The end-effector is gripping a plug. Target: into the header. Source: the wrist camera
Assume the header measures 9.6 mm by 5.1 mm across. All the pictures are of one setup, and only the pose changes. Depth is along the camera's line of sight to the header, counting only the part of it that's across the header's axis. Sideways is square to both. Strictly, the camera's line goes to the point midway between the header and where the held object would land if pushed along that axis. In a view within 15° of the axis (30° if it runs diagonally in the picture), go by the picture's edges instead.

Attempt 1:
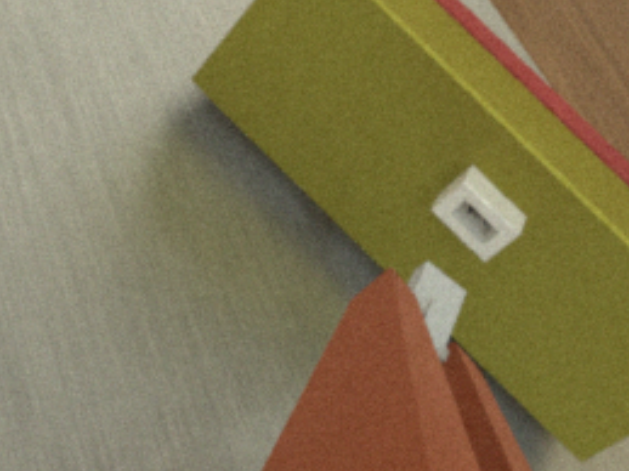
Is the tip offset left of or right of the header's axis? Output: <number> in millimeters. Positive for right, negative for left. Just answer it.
-1

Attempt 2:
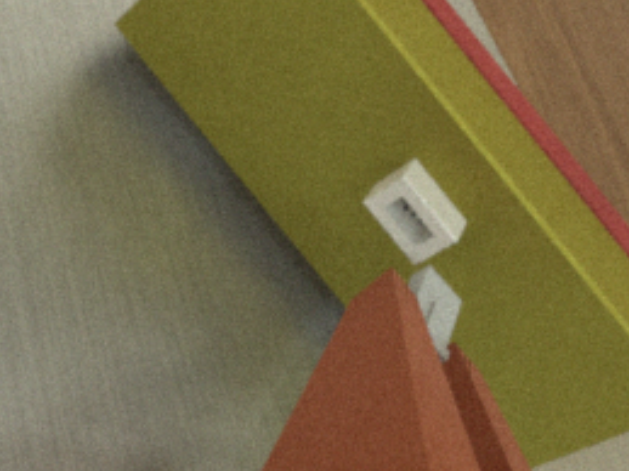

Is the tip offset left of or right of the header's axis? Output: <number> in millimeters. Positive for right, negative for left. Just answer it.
10

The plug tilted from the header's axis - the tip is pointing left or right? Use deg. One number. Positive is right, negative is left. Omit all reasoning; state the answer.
-3

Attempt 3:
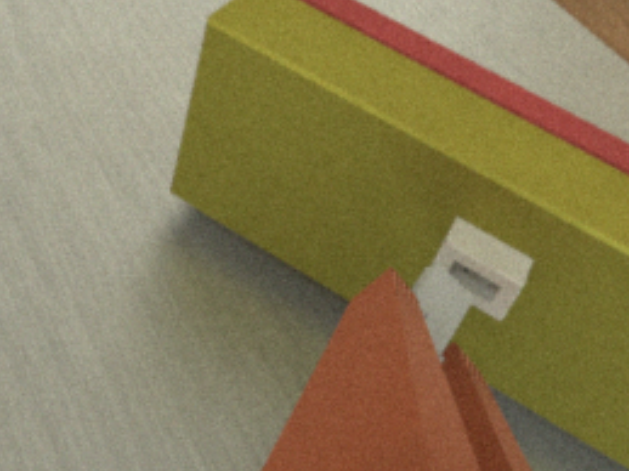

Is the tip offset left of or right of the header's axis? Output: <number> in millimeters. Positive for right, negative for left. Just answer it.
-4

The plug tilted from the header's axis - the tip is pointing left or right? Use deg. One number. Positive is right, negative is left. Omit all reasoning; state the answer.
7

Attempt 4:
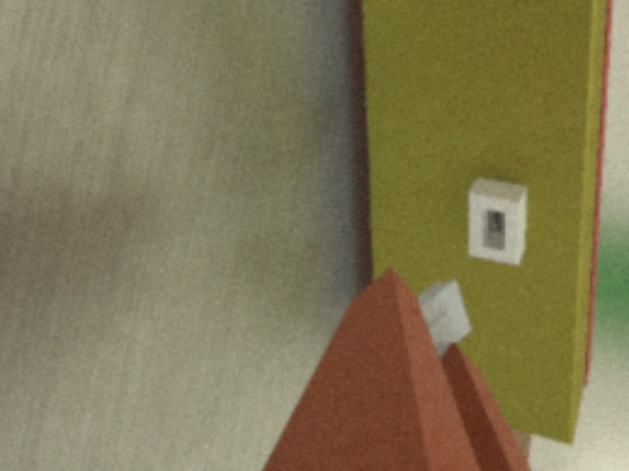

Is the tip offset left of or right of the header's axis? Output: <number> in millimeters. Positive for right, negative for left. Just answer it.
-1

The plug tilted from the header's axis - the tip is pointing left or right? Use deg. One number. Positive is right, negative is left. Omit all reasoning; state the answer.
16

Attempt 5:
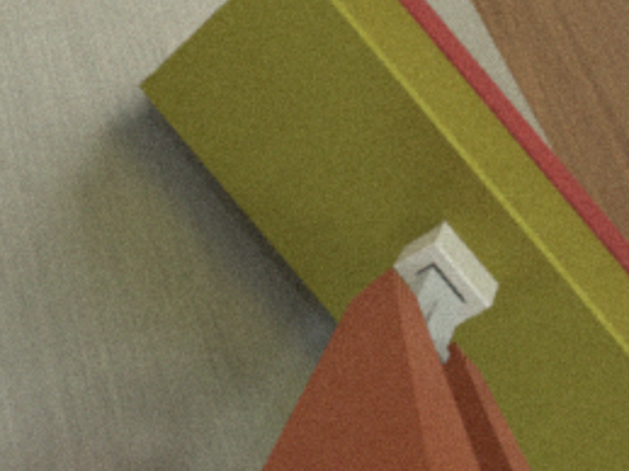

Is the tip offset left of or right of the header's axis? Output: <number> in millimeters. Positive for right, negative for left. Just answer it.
0

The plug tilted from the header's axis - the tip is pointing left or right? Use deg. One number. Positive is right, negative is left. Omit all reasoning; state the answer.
0

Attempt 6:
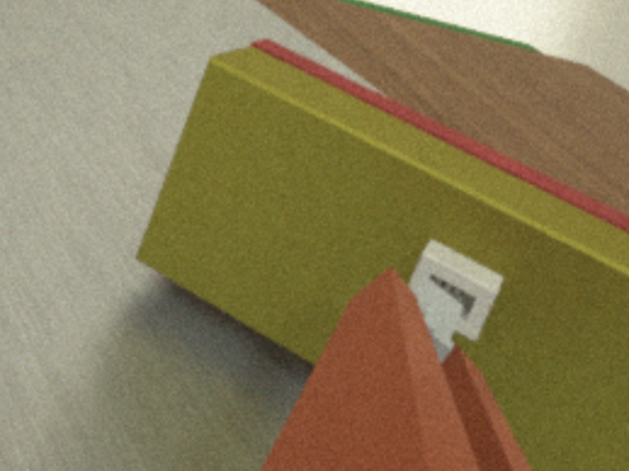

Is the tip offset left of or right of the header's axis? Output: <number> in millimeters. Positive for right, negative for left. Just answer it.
-2

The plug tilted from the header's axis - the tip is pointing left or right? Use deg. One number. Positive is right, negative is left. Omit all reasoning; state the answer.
-2

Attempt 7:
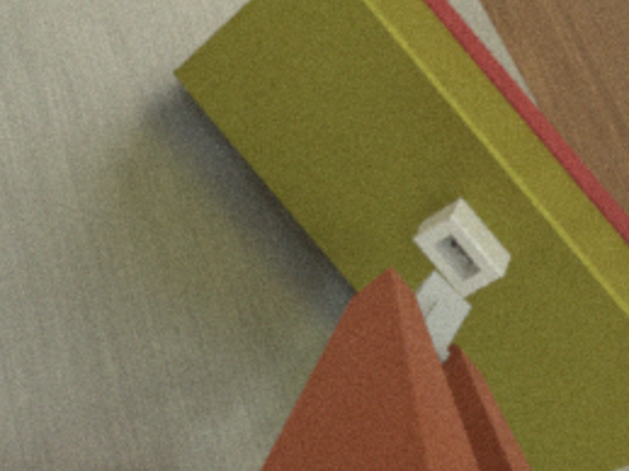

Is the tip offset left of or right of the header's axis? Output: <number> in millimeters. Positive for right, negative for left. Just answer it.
1

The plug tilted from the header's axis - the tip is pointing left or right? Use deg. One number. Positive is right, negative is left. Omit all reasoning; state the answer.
7

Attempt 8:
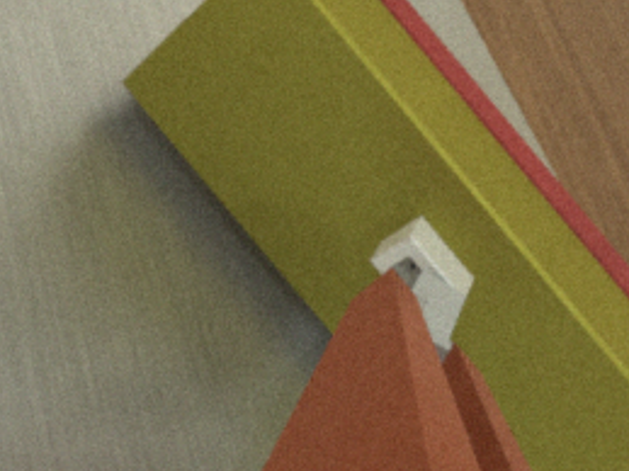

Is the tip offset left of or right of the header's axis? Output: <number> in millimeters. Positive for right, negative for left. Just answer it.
5

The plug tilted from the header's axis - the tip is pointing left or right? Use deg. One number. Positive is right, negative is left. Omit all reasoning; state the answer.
0
